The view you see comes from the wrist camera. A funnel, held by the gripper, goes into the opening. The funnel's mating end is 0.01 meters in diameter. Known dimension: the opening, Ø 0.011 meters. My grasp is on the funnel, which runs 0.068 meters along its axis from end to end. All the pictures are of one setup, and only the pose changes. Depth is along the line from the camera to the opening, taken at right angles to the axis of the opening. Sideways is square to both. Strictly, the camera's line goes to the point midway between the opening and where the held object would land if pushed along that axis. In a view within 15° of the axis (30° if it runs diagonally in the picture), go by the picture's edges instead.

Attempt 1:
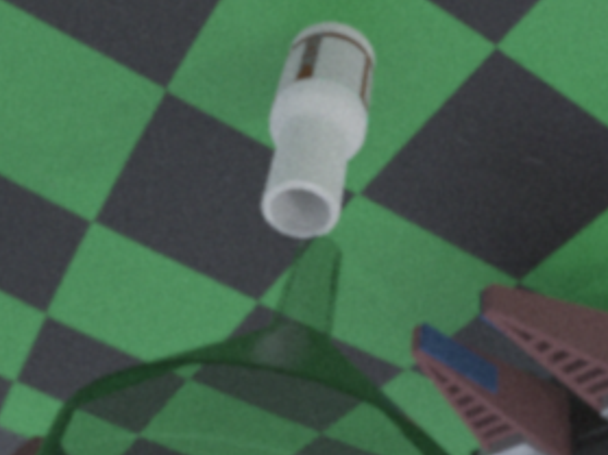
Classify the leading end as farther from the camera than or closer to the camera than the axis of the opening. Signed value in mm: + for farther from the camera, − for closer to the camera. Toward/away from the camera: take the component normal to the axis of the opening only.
5.5
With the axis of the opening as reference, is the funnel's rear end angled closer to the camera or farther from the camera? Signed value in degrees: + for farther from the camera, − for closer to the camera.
-11.5
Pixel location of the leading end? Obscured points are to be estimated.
[319, 253]
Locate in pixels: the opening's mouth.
[300, 211]

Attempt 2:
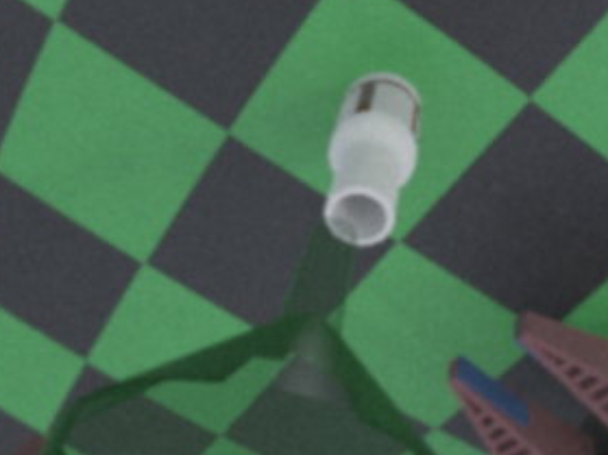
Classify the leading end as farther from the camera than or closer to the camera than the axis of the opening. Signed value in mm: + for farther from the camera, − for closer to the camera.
-6.0
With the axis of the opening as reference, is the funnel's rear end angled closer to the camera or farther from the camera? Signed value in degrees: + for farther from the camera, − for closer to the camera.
3.4
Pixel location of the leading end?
[334, 234]
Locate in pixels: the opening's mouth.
[359, 217]

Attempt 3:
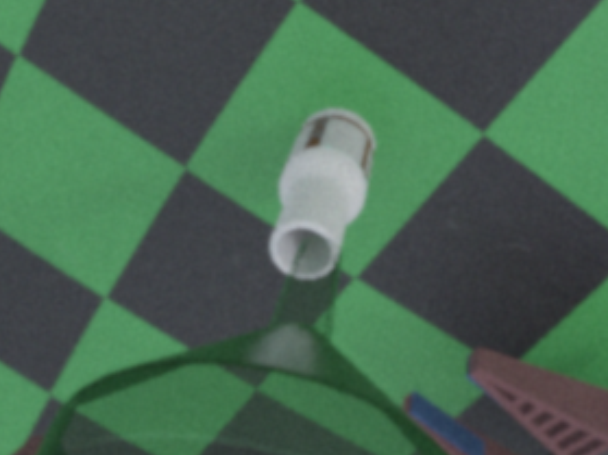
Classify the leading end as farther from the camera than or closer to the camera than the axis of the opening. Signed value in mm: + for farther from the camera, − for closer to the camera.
-8.6
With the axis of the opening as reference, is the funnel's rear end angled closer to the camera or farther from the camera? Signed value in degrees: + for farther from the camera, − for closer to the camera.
1.5
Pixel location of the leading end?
[319, 253]
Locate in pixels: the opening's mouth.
[303, 251]

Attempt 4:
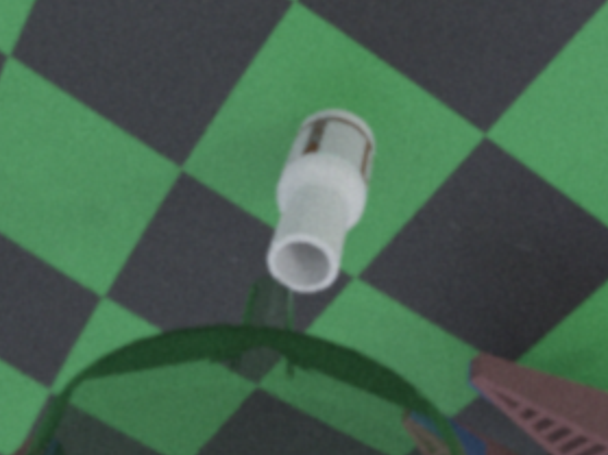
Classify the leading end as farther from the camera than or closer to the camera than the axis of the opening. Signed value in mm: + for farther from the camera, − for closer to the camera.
1.6
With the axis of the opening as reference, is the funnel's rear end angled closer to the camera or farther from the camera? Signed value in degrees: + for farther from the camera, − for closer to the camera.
-12.7
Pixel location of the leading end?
[270, 295]
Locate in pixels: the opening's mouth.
[302, 264]

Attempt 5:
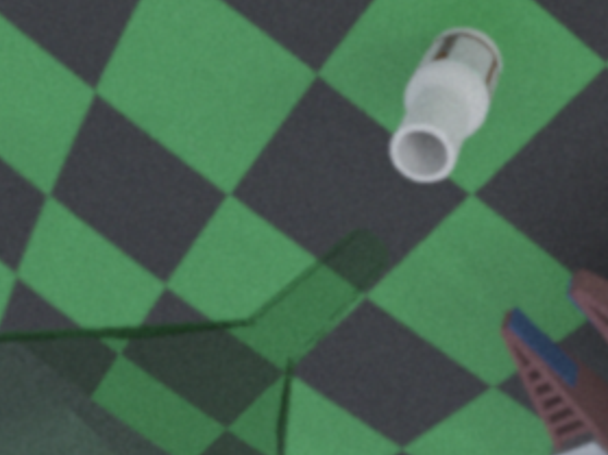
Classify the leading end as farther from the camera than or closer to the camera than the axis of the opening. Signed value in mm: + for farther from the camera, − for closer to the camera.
-3.6
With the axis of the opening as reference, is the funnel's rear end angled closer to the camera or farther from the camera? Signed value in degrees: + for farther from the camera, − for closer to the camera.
12.6
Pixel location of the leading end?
[369, 248]
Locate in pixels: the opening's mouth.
[422, 153]
